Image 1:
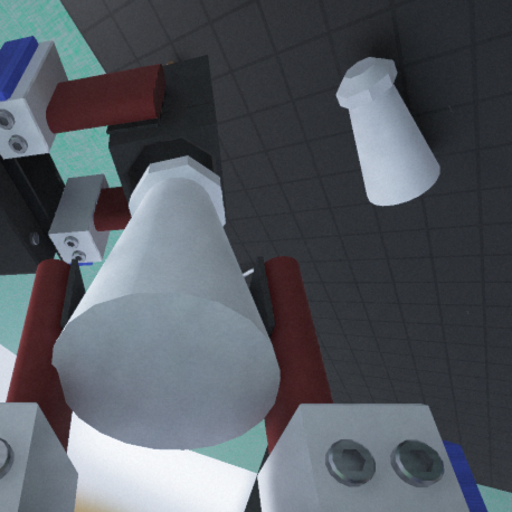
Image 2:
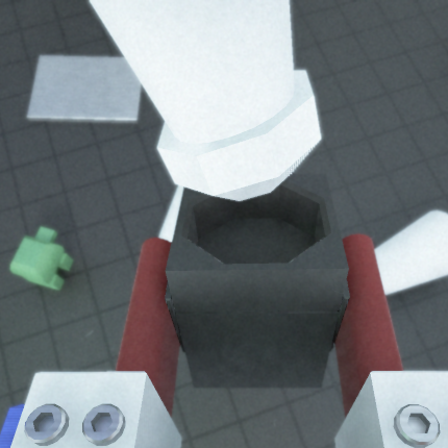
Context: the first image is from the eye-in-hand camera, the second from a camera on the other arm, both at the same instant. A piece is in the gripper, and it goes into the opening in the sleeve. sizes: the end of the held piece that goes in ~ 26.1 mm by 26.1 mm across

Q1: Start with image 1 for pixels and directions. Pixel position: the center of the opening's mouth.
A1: (171, 181)

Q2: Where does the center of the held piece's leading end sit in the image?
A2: (178, 195)

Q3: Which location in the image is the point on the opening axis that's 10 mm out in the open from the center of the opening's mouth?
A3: (172, 202)

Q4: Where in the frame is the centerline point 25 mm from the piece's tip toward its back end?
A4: (175, 235)

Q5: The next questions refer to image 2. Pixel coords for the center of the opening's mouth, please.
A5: (255, 215)

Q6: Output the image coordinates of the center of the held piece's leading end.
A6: (253, 176)

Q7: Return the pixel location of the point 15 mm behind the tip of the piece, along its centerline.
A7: (227, 96)

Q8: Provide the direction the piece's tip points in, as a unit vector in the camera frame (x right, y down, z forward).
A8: [0.31, 0.63, 0.71]

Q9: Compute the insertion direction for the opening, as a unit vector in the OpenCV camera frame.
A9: [0.04, 0.66, 0.75]

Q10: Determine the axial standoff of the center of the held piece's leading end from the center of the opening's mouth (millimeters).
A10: 7

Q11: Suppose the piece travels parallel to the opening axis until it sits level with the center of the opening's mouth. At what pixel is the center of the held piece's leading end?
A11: (254, 209)

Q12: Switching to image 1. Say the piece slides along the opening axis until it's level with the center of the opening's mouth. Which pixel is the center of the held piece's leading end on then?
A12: (178, 179)

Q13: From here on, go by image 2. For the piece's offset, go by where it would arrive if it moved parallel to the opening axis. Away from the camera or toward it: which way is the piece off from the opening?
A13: away

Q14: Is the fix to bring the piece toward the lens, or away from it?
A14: Toward the lens, 2 mm.

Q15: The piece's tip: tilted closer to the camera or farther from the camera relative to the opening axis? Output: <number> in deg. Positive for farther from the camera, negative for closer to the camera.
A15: 1

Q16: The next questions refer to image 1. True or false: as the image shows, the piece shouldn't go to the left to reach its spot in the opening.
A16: False
